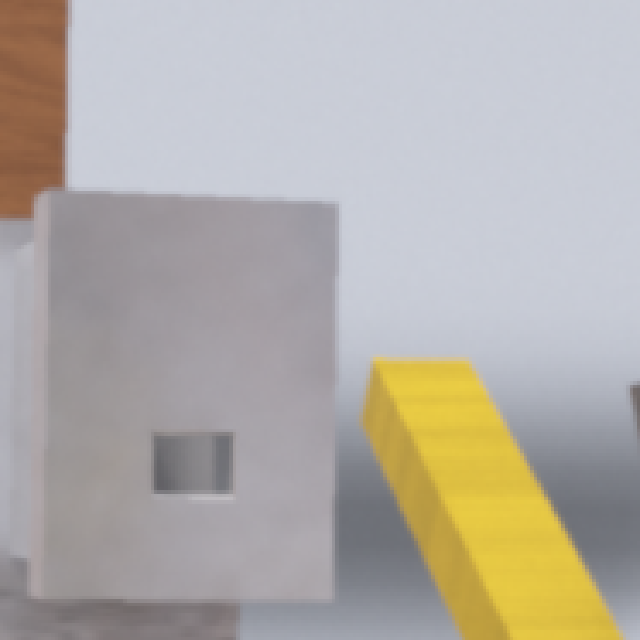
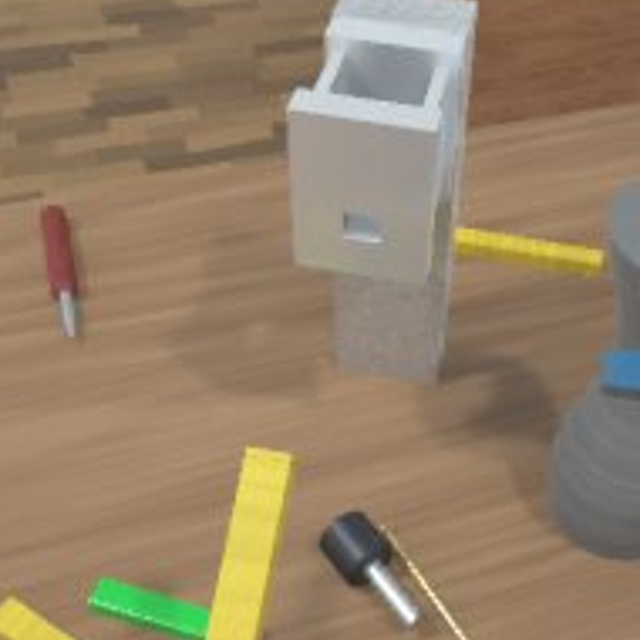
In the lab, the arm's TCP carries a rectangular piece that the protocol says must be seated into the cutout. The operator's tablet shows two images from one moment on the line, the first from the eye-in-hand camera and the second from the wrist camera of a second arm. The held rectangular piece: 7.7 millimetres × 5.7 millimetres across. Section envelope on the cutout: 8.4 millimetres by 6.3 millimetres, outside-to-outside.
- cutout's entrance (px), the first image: (194, 464)
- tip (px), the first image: (414, 390)
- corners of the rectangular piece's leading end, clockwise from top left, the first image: (372, 358), (468, 359), (455, 421), (360, 421)
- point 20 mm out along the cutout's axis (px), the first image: (245, 463)
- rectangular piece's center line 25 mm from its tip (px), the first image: (511, 580)
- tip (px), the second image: (273, 452)
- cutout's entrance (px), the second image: (361, 227)
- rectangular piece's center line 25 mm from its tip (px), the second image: (241, 601)
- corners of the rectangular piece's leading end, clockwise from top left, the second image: (246, 446), (291, 454), (298, 457), (254, 449)
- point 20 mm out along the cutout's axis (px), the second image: (339, 287)
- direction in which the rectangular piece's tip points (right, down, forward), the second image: [0.17, -0.97, 0.19]
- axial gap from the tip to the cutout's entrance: 68.0 mm
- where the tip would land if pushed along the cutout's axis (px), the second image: (361, 208)
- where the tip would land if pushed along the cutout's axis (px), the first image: (196, 411)
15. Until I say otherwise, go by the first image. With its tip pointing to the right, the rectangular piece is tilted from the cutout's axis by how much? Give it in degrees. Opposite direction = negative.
1
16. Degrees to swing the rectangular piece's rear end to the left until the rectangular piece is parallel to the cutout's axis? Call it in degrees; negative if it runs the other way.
-1
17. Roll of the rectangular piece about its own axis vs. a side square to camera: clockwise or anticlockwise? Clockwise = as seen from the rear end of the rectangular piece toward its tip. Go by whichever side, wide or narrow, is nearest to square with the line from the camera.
clockwise
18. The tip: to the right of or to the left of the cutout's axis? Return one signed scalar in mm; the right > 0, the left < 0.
0.2
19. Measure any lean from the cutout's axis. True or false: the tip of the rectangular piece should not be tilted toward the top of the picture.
True
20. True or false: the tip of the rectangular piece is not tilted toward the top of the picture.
False
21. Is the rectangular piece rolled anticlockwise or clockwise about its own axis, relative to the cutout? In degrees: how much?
anticlockwise, 1°
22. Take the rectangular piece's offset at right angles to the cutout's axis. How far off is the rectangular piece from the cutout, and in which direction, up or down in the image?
5.5 mm up
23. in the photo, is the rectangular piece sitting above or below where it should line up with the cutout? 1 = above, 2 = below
1
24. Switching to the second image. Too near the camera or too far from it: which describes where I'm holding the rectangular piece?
Too near the camera.
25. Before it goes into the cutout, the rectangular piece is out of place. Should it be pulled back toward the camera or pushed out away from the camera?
Pushed out
